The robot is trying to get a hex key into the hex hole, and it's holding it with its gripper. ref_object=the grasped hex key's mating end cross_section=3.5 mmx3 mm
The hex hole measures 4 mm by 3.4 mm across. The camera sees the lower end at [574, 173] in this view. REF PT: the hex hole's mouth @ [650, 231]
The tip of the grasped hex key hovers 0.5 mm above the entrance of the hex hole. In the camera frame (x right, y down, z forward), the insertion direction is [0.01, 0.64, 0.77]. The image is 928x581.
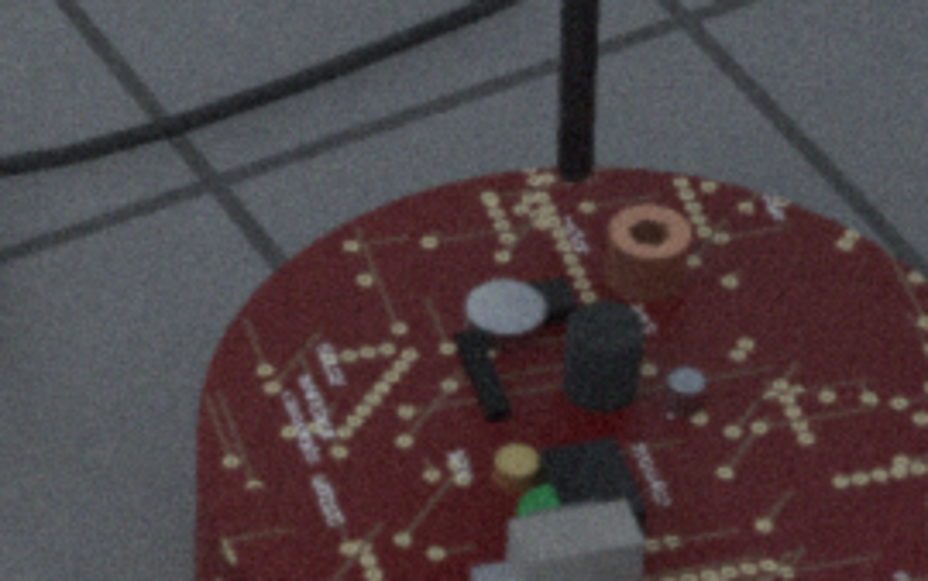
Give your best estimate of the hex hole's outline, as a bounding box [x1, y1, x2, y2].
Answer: [629, 217, 671, 245]
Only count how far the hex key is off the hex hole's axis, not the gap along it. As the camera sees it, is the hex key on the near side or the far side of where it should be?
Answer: the far side
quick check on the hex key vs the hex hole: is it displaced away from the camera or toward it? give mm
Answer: away from the camera, 6.5 mm
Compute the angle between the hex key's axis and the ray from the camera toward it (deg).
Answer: 51
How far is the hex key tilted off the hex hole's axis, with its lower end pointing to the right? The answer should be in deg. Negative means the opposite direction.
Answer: +2
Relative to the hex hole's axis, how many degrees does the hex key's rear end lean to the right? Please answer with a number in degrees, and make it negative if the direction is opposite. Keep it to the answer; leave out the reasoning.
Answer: -2
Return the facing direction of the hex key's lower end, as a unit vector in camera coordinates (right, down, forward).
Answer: [0.05, 0.66, 0.75]
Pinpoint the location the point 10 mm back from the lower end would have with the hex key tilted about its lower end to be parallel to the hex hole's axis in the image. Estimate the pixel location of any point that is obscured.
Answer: [582, 86]
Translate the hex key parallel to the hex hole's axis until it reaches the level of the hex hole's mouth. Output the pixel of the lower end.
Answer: [574, 178]
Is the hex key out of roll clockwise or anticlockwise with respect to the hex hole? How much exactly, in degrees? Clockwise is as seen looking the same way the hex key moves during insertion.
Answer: Unclear from this view: somewhere between 8° clockwise and 24° anticlockwise. I'd look again from closer, or from another side.
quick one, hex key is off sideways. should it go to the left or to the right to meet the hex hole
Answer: to the right
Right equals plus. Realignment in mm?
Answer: 7.2 mm
